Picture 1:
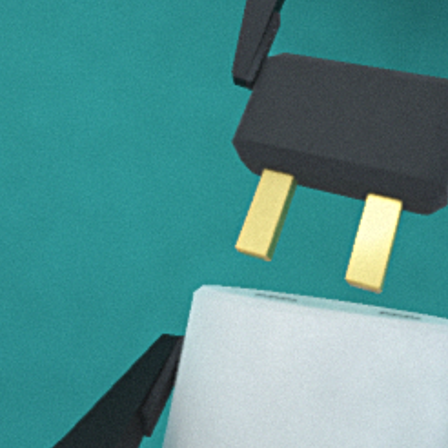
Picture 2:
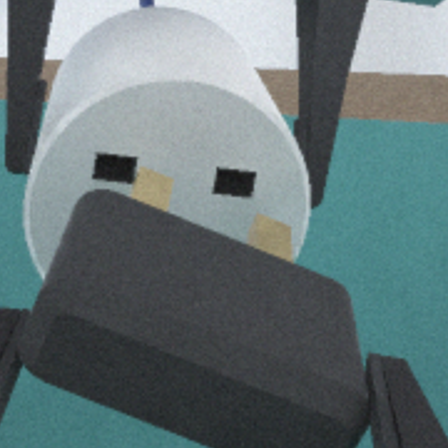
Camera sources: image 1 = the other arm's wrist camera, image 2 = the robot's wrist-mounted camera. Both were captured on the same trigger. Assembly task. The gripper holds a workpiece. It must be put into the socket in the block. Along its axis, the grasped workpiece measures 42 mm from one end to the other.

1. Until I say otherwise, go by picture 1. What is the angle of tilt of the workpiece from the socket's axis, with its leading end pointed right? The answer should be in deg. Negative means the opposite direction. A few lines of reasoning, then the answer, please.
Leading end at (306, 271)
30 mm back along its center line: (350, 128)
If it were straight, that would be at (328, 117)
The difference has a component of 23.4 px right
At about 4.89 px/mm, that's 23.4 / 4.89 = 4.8 mm
Its back end leans asin(4.8 / 30) = 9° that way, so its leading end points left
=> -9

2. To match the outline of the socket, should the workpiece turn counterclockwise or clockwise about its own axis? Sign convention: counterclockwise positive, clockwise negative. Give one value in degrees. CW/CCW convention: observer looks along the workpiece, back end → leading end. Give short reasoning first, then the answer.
Across its leading end, its midline runs from (238, 251) to (380, 292)
Matched to the socket, that would run from (234, 248) to (380, 295)
So it's rolled about 12° clockwise
=> 12

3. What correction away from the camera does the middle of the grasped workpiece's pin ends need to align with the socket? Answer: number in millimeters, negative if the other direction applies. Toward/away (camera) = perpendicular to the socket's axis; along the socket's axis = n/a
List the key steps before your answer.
Picture 1: leading end at (306, 271), socket at (337, 306)
Picture 2: leading end at (211, 203), socket at (175, 175)
Let g be the gap along the axis, d the offset away from picture 1's camera, and s the offset to the right in picture 1
s ≈ -6.4 mm
In picture 1 it looks 5.2 mm out along the axis: 1.0 g + 0.04 d = 5.2
In picture 2 it looks 5.7 mm out along the axis: 0.43 g + 0.86 d - 0.26 s = 5.7
Solving: g = 5.1 mm, d = 2.1 mm
=> -2.1

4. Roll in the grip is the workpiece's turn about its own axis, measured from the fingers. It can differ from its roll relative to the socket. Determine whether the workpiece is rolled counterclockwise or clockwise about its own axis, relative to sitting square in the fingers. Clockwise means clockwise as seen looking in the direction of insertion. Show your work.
Across its leading end, its midline runs from (238, 251) to (380, 292)
Square in the fingers, that would run from (233, 247) to (379, 295)
So it's rolled about 17° clockwise
=> Clockwise

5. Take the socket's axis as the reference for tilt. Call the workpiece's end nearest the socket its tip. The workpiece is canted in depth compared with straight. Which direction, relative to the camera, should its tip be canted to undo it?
Away from the camera

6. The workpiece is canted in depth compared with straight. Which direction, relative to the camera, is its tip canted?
Toward the camera
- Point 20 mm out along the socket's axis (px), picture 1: (351, 194)
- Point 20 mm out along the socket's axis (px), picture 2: (184, 233)
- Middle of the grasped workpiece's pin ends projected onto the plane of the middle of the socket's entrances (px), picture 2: (208, 189)
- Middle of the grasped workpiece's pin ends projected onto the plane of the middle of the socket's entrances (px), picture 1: (301, 300)

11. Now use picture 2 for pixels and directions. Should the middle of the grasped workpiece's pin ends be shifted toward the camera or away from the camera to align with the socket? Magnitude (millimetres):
Toward, 4.1 mm
